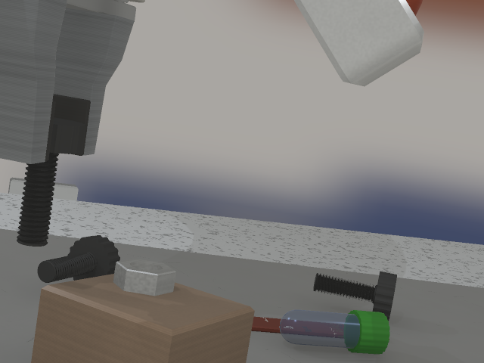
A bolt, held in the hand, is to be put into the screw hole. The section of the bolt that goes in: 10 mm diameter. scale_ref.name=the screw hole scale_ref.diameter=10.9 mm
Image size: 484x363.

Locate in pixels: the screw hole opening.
[146, 266]
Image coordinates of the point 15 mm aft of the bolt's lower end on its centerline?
[37, 197]
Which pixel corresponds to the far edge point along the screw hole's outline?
[145, 262]
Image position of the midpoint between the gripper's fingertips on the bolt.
[34, 152]
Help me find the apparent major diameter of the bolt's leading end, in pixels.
31
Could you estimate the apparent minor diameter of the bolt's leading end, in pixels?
7
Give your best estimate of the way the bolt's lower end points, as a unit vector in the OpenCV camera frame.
[-0.16, 0.98, 0.13]
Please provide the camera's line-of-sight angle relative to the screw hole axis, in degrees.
77
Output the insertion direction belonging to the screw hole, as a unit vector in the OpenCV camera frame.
[-0.16, 0.98, 0.10]
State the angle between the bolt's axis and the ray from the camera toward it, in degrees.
76
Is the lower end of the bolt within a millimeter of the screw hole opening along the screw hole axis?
no
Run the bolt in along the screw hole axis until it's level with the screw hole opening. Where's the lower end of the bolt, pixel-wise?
[30, 253]
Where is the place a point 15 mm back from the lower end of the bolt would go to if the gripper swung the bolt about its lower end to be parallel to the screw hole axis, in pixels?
[38, 197]
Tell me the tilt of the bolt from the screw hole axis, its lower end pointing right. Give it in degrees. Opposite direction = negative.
0
